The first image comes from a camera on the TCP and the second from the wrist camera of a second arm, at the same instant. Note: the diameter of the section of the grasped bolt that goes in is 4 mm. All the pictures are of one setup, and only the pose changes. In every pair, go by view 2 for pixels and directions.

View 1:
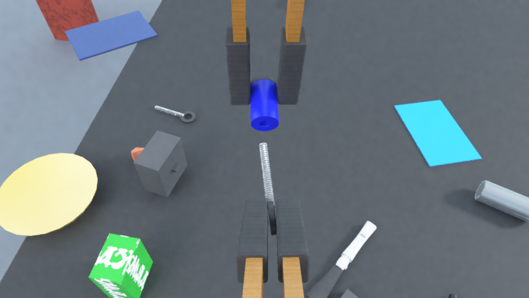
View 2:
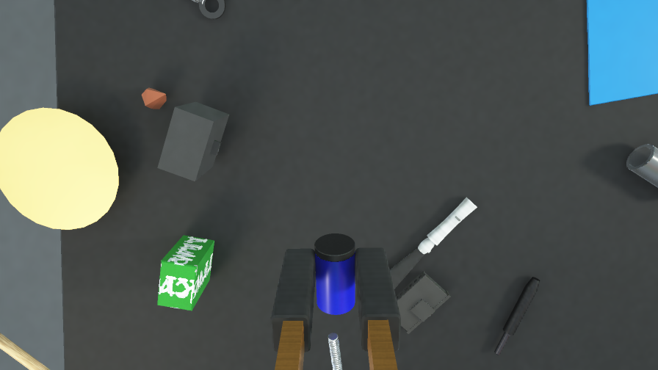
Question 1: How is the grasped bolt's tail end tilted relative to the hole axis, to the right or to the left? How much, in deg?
Right, 4.8 degrees
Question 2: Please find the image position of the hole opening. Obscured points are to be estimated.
(335, 301)
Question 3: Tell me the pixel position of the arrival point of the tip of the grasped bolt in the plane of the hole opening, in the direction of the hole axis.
(332, 307)
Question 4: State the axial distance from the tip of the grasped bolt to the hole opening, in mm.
14 mm

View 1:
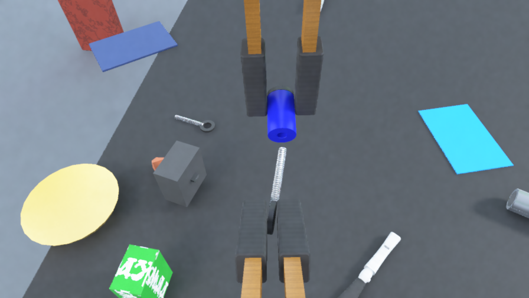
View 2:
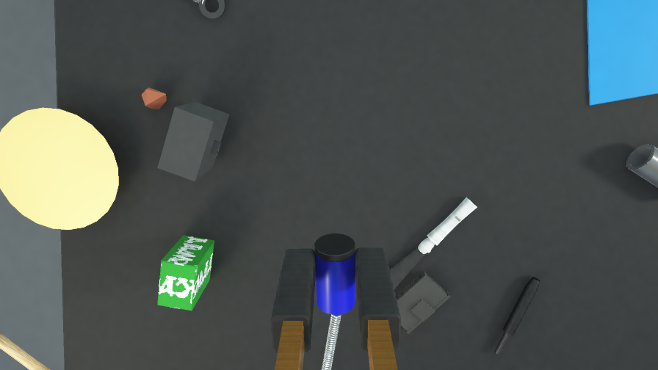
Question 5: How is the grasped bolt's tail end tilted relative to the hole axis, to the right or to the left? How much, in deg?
Left, 9.6 degrees
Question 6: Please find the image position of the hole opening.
(335, 301)
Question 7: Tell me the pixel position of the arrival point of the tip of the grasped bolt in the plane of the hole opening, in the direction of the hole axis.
(336, 298)
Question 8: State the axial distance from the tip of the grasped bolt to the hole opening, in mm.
7 mm

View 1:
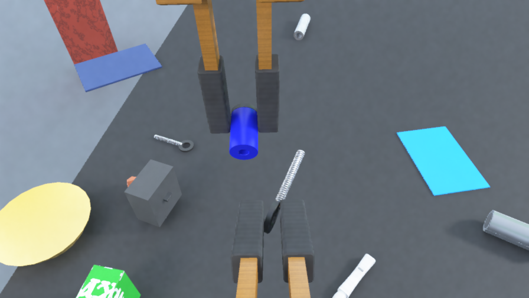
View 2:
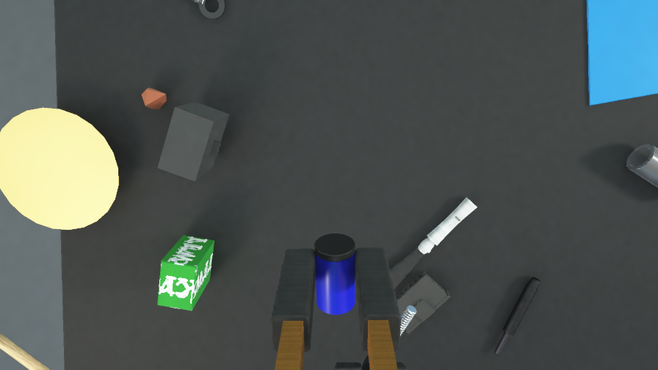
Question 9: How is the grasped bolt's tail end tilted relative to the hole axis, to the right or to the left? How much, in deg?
Left, 24.3 degrees
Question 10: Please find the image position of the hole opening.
(335, 301)
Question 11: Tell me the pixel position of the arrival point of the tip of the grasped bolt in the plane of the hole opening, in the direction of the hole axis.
(412, 305)
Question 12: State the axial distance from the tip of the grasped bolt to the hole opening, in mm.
2 mm

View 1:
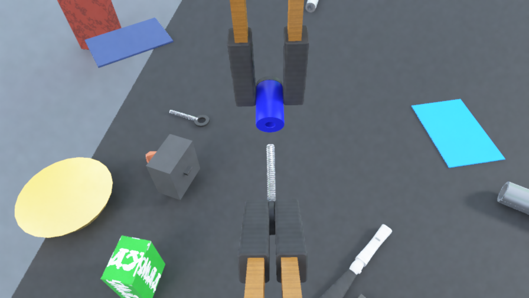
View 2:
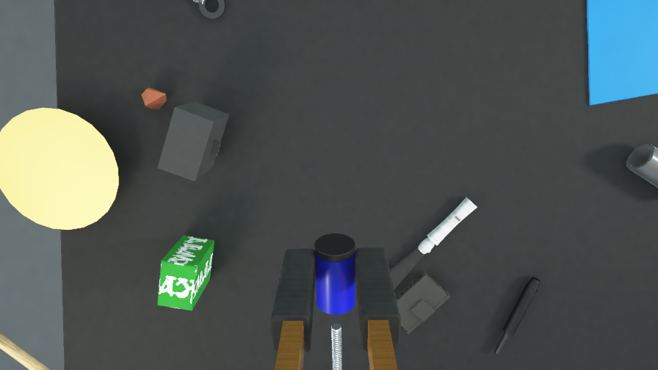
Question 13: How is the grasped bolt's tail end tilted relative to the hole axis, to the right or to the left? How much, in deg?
0.0 degrees
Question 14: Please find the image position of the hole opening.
(335, 301)
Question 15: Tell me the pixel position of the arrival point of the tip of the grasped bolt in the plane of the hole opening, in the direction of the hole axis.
(335, 301)
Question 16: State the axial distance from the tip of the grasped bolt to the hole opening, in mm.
12 mm

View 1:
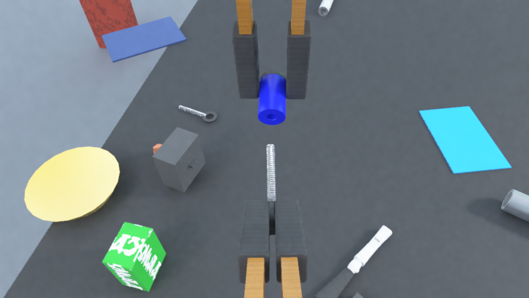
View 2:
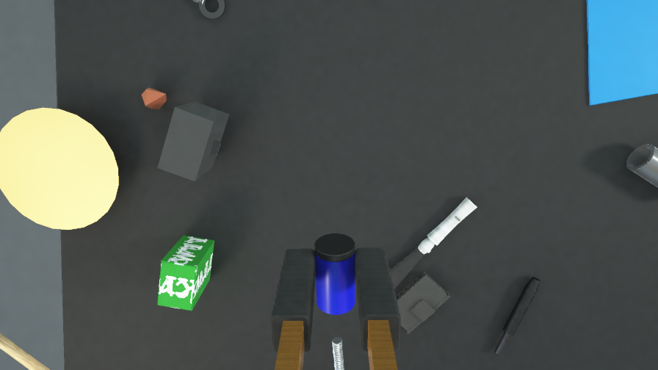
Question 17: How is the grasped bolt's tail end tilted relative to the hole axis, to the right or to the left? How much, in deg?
Right, 3.1 degrees
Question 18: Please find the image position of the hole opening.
(335, 301)
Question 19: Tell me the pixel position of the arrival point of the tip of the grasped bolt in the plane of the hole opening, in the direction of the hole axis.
(336, 304)
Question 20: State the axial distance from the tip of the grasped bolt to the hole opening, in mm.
18 mm
